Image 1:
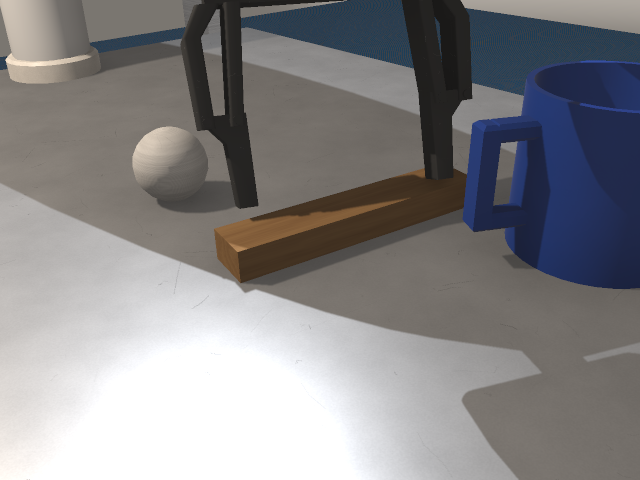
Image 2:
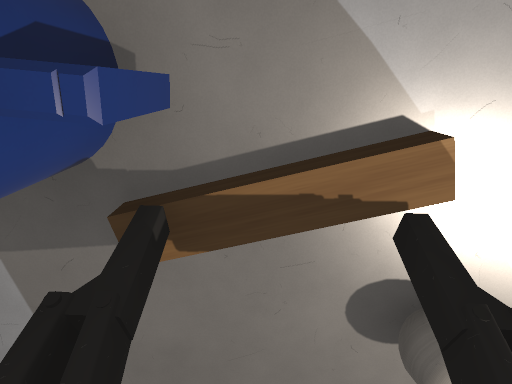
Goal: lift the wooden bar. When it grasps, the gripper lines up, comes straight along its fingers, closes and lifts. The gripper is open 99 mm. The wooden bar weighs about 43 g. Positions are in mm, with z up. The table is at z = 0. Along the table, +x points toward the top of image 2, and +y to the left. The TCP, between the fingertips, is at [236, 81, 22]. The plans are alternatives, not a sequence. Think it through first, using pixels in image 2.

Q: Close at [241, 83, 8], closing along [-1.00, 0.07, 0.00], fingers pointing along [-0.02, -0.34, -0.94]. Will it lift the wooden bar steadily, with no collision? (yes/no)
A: Open fingertips: [267, 286] and [287, 87]
Their height above the table: 8 mm
Way in: clear.
The fingers overlap it by 13 mm from their tips.
Width at the pads: 34 mm
Once gripped, the pads press on it head-on.
Weight: about 43 g
Center of mass: [276, 201]
The pads can hold that.
Answer: yes

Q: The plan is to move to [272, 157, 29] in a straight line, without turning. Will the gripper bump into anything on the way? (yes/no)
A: Path of the gripper's tip: [281, 223] to [77, 142]
Height above the table: 22 mm to 29 mm
After 36 mm, a finger hits the mug at [49, 172].
Answer: yes

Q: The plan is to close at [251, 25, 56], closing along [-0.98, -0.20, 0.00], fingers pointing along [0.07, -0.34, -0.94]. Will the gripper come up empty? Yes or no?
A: Open fingertips: [489, 50] and [470, 354]
Their height above the table: 56 mm
Way in: clear.
Between the pads: nothing. They close 38 mm short of it.
Answer: Yes

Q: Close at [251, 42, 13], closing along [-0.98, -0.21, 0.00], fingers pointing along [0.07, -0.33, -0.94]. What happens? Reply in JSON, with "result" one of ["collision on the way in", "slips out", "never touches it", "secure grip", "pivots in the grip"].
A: Open fingertips: [360, 64] and [377, 277]
Their height above the table: 13 mm
Way in: clear.
The fingers overlap it by 8 mm from their tips.
Width at the pads: 27 mm
Once gripped, the pads press on it head-on.
Weight: about 43 g
Center of mass: [276, 201]
The pads can hold that.
Answer: {"result": "secure grip"}

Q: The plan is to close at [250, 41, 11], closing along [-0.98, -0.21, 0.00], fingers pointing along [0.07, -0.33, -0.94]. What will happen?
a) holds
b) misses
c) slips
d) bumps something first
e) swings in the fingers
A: Open fingertips: [361, 67] and [378, 277]
Their height above the table: 11 mm
Way in: clear.
The fingers overlap it by 9 mm from their tips.
Width at the pads: 27 mm
Once gripped, the pads press on it head-on.
Weight: about 43 g
Center of mass: [276, 201]
The pads can hold that.
Answer: a
